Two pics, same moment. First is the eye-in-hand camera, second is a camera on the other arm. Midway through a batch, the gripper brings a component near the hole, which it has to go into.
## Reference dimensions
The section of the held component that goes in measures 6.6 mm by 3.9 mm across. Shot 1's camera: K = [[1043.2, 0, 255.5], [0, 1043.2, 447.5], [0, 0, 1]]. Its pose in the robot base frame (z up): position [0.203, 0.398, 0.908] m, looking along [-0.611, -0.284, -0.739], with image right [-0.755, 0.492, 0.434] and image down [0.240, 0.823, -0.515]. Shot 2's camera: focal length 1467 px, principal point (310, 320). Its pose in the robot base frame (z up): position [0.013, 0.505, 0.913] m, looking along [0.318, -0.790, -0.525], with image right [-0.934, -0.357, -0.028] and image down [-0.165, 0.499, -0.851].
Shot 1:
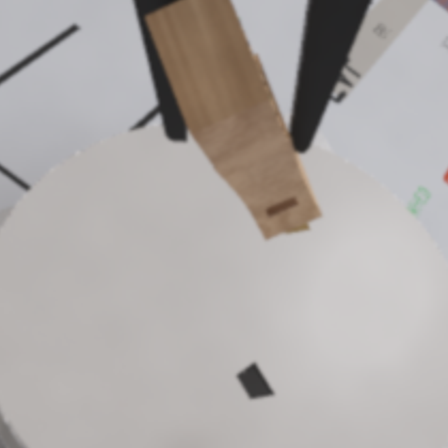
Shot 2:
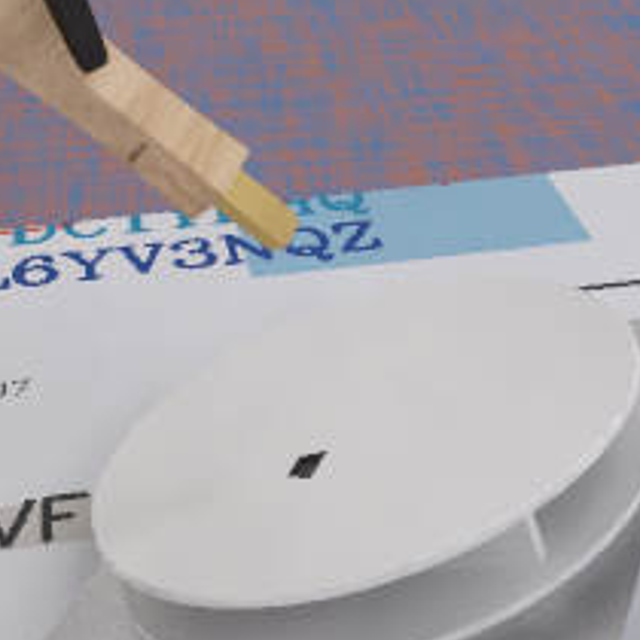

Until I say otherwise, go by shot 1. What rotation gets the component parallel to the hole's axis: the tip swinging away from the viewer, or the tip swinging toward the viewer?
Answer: Toward

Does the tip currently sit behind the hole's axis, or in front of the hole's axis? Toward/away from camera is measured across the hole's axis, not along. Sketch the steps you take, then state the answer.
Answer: Shot 1: tip at (292, 217), hole at (254, 382)
Shot 2: tip at (288, 238), hole at (306, 465)
Let g be the gap along the axis, d the offset away from shot 1's camera, and s the offset to the right in shot 1
s ≈ -2.9 mm
In shot 1 it looks 26.6 mm out along the axis: 0.49 g + 0.87 d + 0.01 s = 26.6
In shot 2 it looks 32.7 mm out along the axis: 0.88 g + 0.09 d - 0.47 s = 32.7
Solving: g = 34.5 mm, d = 11.2 mm
=> Behind

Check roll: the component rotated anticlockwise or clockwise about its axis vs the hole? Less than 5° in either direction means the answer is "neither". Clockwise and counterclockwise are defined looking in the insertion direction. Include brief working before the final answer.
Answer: Across its tip, its midline runs from (284, 220) to (301, 213)
Matched to the hole, that would run from (284, 222) to (300, 212)
So it's rolled about 9° clockwise
=> Clockwise

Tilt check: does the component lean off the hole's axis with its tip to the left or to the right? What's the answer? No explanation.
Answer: Right
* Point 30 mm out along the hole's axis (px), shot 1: (285, 294)
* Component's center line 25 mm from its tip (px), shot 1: (269, 174)
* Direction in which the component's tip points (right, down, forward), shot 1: [0.16, 0.01, 0.99]
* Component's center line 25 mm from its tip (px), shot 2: (158, 135)
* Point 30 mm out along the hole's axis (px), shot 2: (240, 301)
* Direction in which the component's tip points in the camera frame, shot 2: [0.76, 0.59, 0.27]
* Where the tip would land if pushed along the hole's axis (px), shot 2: (359, 428)
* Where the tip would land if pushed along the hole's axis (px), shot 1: (255, 329)

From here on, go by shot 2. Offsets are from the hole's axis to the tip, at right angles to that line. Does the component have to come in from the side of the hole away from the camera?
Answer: Yes

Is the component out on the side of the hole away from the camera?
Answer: Yes
